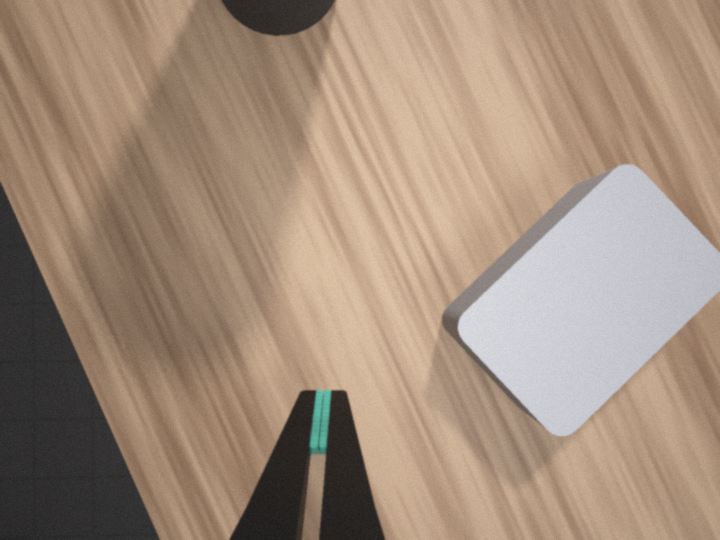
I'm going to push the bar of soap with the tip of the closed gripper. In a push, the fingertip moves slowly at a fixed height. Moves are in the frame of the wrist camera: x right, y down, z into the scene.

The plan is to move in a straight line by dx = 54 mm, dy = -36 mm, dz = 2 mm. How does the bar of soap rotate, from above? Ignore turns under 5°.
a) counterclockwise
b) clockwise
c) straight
b

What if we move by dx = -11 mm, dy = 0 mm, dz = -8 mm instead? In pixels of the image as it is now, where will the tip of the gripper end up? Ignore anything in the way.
[288, 400]
